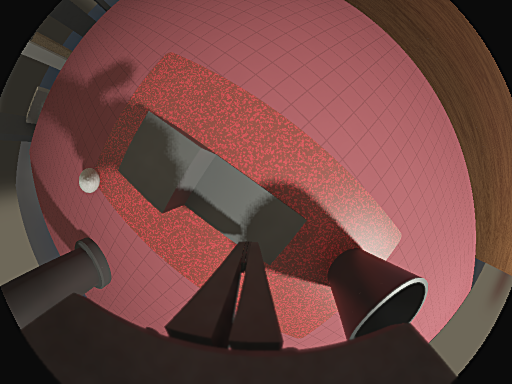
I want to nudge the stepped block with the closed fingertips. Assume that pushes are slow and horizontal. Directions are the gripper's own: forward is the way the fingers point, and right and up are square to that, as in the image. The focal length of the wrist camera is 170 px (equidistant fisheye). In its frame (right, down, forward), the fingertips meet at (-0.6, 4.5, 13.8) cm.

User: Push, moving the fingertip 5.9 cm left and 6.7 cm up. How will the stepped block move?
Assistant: It slides along with almost no turn.

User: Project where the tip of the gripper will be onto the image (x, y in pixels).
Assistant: (180, 165)
